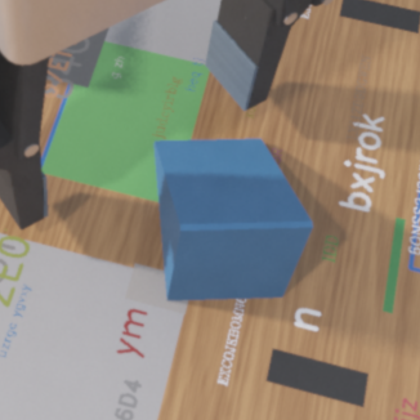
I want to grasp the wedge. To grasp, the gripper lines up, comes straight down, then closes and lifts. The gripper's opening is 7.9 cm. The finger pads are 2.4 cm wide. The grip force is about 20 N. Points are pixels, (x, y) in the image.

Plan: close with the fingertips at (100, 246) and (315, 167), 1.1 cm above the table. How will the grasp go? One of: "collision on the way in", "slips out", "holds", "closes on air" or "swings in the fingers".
holds
